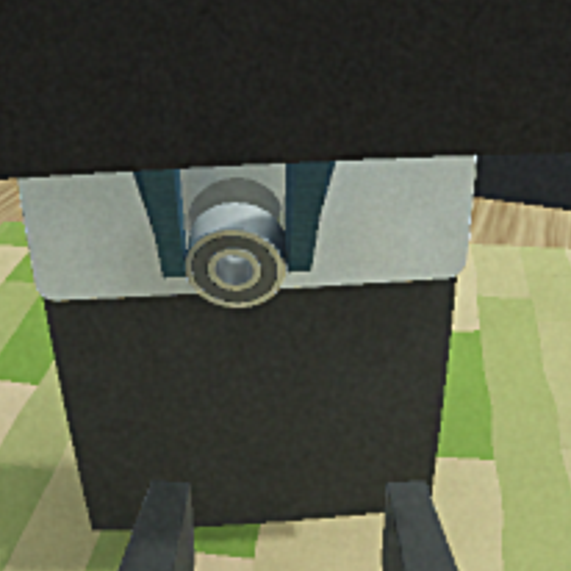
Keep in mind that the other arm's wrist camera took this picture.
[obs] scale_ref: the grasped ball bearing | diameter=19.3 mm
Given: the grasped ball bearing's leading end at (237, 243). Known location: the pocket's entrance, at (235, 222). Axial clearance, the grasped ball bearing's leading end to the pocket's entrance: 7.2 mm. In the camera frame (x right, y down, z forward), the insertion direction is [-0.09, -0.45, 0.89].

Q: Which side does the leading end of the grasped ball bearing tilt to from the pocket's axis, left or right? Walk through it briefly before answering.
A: Leading end at (237, 243)
10 mm back along its center line: (233, 275)
If it were straight, that would be at (240, 268)
The difference has a component of 7.2 px left
At about 5.38 px/mm, that's 7.2 / 5.38 = 1.3 mm
Its rear end leans asin(1.3 / 10) = 7° that way, so its leading end points right
Answer: Right
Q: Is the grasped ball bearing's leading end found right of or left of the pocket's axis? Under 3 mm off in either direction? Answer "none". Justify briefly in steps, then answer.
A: Leading end at (237, 243), pocket at (235, 222)
Gap along the axis ≈ 7.2 mm
Pushed straight in, it lands at (236, 227)
Its miss has a component of 0.2 px right
Scale that way ≈ 4.91 px/mm
Offset = 0.2 / 4.91 = 0.0 mm
Answer: none
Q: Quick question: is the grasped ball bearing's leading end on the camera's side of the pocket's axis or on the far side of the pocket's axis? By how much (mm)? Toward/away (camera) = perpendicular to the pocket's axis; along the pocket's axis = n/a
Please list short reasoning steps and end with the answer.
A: Leading end at (237, 243), pocket at (235, 222)
Gap along the axis ≈ 7.2 mm
Pushed straight in, it lands at (236, 227)
Its miss has a component of 4.3 px away from the camera
Scale that way ≈ 4.42 px/mm
Offset = 4.3 / 4.42 = 1.0 mm
Answer: 1.0 mm to the far side
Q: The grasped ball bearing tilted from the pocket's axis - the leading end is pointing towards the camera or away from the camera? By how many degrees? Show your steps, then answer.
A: Leading end at (237, 243)
10 mm back along its center line: (233, 275)
If it were straight, that would be at (240, 268)
The difference has a component of 7.8 px away from the camera
At about 4.69 px/mm, that's 7.8 / 4.69 = 1.7 mm
Its rear end leans asin(1.7 / 10) = 10° that way, so its leading end points towards the camera
Answer: 10° towards
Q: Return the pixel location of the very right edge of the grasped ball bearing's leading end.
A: (286, 243)
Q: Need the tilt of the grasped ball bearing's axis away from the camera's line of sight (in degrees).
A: 38
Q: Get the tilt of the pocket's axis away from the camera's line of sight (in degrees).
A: 26
